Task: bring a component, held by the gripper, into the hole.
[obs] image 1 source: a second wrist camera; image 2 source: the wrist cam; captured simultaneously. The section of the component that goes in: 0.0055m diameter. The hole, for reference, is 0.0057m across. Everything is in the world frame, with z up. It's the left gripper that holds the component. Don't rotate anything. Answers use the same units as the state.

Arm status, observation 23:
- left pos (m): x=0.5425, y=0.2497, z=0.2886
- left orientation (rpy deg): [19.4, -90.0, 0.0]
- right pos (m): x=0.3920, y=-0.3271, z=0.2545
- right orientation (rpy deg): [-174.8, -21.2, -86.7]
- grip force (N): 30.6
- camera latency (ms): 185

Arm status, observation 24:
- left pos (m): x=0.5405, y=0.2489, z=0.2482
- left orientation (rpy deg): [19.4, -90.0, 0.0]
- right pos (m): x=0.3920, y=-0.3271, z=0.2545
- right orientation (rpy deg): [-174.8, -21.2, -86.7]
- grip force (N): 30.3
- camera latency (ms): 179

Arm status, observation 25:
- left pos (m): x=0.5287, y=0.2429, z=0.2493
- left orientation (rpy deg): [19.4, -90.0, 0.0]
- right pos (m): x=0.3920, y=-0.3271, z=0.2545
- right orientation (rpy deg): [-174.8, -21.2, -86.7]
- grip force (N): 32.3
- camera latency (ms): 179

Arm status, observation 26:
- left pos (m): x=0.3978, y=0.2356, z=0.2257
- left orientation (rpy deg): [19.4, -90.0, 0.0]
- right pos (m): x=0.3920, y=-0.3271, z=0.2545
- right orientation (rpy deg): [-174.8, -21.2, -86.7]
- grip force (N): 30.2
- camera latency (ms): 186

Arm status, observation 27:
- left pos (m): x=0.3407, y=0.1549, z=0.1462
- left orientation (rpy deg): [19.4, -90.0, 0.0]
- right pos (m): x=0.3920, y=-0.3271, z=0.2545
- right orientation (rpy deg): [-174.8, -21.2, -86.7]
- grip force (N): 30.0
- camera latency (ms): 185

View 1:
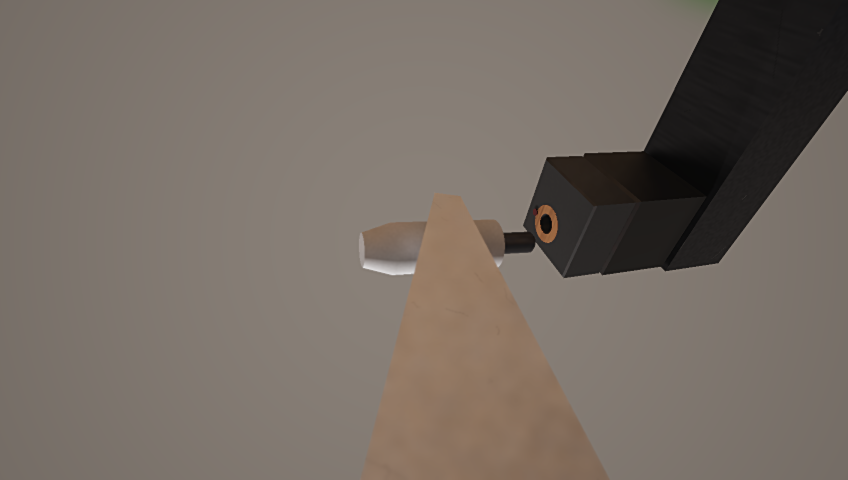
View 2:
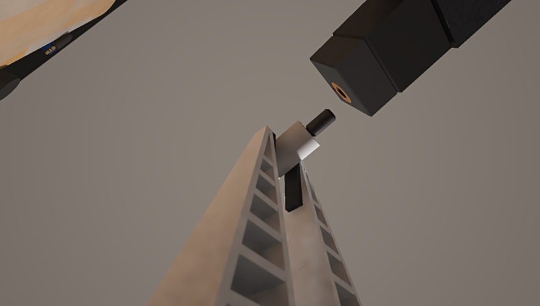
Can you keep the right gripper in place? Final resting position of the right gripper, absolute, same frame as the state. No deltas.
x=0.3920, y=-0.3271, z=0.2545
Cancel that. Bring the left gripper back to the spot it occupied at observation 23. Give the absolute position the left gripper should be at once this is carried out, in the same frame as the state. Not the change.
x=0.5425, y=0.2497, z=0.2886
